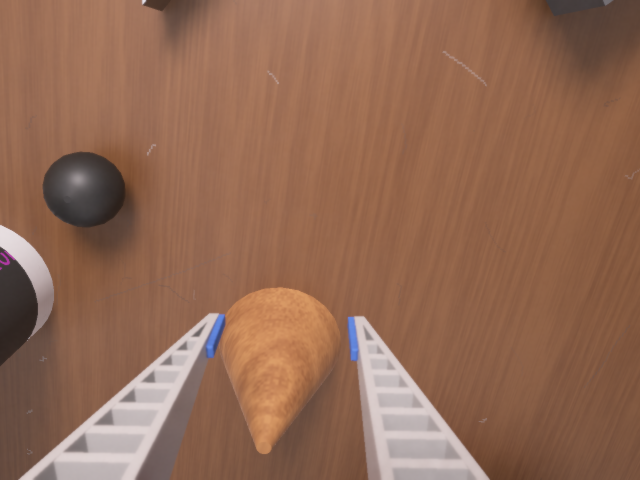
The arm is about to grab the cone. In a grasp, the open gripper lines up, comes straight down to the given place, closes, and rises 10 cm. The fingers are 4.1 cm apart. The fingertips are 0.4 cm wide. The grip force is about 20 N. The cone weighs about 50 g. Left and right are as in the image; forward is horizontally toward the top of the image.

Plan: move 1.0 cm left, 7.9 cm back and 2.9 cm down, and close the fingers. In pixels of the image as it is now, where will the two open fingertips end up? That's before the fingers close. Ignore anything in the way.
[227, 444] and [319, 446]

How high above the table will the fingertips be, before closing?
4.6 cm

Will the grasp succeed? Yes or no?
No

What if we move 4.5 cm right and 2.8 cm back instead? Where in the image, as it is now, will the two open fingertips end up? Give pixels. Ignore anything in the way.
[358, 389] and [474, 391]

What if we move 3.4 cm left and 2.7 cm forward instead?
[115, 244] and [244, 246]

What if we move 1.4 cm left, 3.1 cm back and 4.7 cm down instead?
[218, 331] and [310, 332]

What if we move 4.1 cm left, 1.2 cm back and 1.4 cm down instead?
[123, 329] and [235, 331]

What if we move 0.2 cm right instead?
[230, 319] and [352, 321]

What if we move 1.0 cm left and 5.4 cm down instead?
[224, 259] and [318, 261]

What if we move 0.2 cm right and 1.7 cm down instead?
[238, 296] and [350, 298]
